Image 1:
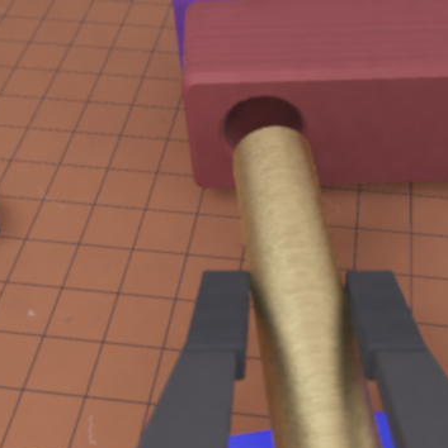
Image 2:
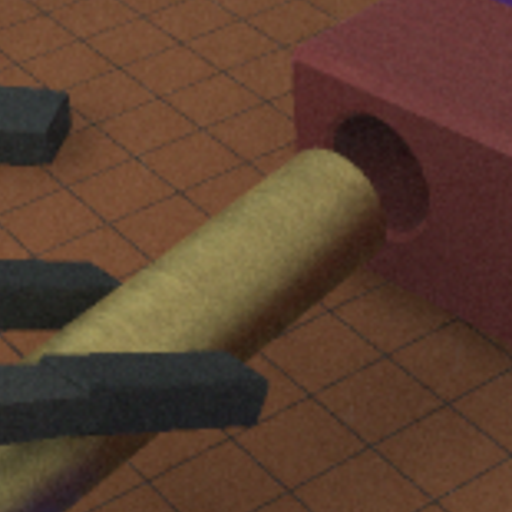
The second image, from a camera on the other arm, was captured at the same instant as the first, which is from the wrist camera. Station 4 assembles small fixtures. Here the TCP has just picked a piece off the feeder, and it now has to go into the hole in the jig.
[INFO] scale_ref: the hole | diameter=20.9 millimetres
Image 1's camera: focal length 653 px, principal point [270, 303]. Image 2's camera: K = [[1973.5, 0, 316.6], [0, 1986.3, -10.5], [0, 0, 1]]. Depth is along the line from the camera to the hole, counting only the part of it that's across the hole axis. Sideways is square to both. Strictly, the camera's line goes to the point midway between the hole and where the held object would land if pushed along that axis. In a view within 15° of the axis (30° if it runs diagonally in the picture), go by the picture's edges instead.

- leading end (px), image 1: [271, 157]
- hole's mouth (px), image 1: [263, 132]
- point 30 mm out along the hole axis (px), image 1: [268, 217]
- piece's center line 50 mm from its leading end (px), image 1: [303, 324]
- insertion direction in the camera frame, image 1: [-0.05, -0.81, 0.58]
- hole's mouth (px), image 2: [375, 176]
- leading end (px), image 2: [336, 204]
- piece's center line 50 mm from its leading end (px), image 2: [115, 377]
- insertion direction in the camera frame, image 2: [0.69, -0.37, 0.62]
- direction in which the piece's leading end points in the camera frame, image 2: [0.62, -0.41, 0.67]
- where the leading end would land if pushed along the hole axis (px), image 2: [383, 174]
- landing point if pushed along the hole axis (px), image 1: [269, 128]
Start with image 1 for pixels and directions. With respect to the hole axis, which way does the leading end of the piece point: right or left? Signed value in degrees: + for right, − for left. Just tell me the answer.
-5
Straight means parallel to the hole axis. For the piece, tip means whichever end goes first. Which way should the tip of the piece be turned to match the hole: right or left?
Right
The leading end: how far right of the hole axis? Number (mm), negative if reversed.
+1.8
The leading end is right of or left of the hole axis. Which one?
right
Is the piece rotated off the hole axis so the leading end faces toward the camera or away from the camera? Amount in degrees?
toward, 1°
